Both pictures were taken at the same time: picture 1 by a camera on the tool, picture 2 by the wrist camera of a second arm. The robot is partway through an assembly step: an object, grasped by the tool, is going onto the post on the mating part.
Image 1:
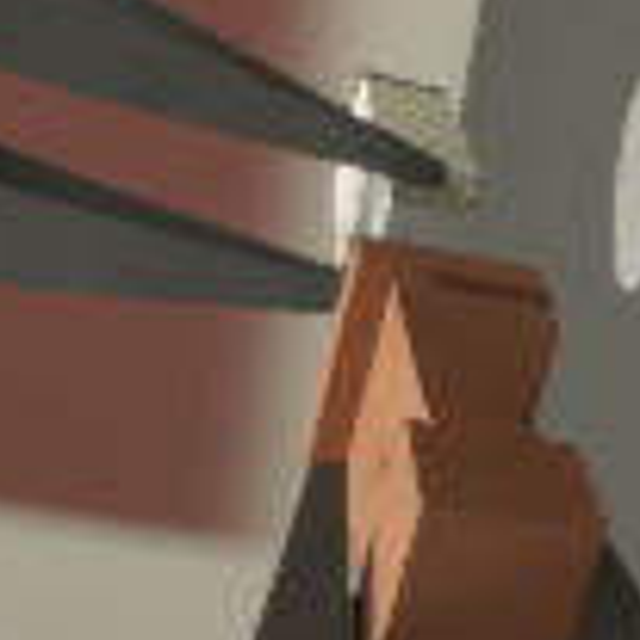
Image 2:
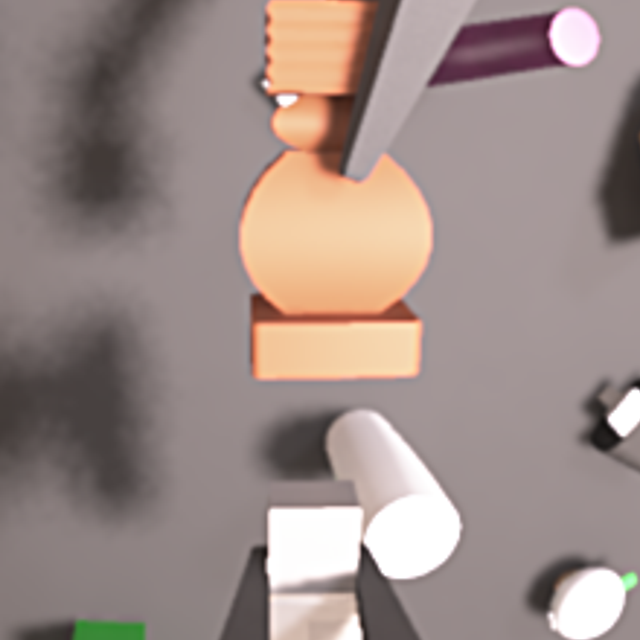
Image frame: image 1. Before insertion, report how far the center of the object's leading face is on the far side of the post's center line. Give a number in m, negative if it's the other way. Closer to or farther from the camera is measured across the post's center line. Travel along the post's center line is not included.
0.002
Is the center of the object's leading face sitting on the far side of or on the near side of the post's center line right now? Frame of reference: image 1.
far side
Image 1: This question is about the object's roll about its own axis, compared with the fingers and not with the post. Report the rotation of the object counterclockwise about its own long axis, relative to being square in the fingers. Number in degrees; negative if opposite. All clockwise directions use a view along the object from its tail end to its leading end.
-14.1
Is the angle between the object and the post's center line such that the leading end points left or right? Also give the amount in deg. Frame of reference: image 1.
left, 0.9 deg
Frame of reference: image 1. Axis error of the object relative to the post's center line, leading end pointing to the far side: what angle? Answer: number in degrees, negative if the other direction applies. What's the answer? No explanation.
-0.3
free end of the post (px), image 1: [415, 270]
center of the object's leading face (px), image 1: [422, 359]
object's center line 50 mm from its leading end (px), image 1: [466, 563]
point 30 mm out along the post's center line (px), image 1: [430, 348]
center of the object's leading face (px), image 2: [328, 357]
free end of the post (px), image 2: [313, 495]
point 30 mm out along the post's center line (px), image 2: [317, 350]
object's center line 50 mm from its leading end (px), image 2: [332, 72]
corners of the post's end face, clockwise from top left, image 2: [269, 481], [353, 480], [360, 508], [270, 510]
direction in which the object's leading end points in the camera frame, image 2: [0.00, 0.98, 0.18]
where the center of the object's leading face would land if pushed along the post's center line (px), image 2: [324, 496]
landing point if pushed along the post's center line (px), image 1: [409, 282]
